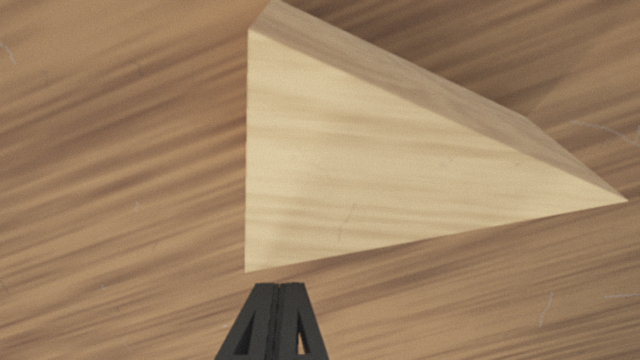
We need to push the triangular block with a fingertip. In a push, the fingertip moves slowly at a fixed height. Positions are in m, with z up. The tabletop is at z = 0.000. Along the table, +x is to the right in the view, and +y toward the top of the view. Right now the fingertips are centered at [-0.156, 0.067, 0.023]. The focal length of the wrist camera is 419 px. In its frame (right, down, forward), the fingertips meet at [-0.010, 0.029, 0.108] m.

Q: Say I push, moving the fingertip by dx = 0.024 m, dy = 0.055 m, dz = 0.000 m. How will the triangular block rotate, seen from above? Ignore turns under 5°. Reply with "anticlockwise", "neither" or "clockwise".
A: clockwise

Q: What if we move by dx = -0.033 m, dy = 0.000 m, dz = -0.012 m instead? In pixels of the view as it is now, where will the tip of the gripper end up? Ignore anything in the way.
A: [166, 264]
